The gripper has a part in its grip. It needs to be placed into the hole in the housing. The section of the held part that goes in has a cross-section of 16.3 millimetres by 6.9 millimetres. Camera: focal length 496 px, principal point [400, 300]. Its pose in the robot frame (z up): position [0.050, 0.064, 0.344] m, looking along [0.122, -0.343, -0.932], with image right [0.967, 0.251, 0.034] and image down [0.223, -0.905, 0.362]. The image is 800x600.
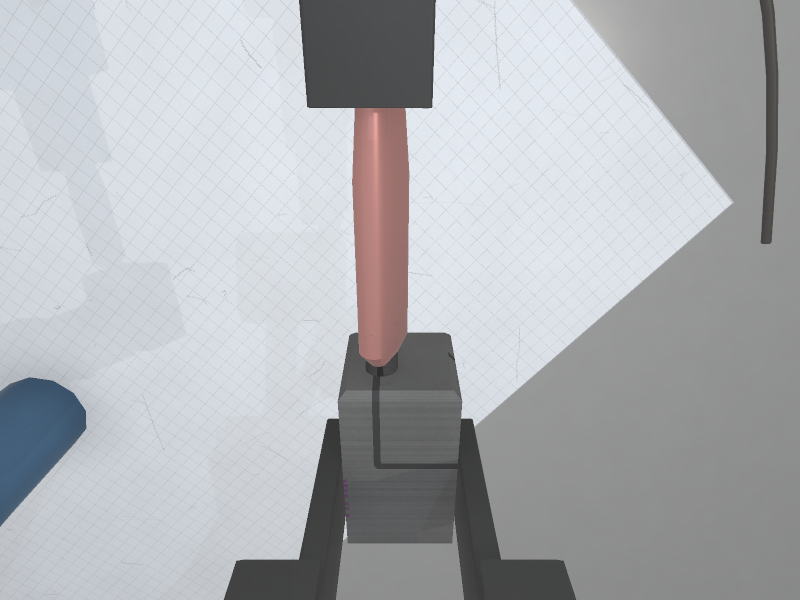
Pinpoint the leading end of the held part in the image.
[384, 355]
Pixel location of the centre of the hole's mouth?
[382, 356]
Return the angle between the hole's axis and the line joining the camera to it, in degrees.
57°
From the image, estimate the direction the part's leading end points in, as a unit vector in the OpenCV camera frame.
[0.00, 0.89, 0.46]
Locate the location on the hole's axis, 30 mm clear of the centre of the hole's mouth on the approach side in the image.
[380, 243]
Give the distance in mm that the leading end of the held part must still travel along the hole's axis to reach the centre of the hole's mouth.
3.4 mm
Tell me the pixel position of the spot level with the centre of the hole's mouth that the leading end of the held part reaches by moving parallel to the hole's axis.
[384, 367]
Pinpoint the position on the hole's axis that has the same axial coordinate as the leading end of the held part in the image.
[382, 344]
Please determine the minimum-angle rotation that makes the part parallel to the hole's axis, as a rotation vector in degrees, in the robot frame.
[0, 0, 0]
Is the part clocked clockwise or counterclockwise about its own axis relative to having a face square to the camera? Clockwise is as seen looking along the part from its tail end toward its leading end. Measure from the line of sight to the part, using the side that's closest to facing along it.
Clockwise
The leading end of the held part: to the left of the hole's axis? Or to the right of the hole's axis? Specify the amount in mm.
Right, 0.5 mm
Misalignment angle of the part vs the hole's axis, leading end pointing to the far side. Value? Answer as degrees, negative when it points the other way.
0
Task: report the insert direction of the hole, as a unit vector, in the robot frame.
[0.25, -0.96, -0.10]
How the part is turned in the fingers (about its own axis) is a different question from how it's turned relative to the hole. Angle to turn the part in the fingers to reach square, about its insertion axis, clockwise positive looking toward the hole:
-26°
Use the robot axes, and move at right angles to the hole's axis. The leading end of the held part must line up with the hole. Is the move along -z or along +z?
-z
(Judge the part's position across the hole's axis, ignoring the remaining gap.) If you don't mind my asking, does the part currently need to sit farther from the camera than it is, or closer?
farther
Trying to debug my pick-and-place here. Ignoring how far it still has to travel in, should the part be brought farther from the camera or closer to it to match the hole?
Farther
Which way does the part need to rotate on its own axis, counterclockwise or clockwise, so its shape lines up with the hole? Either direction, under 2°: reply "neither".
Counterclockwise
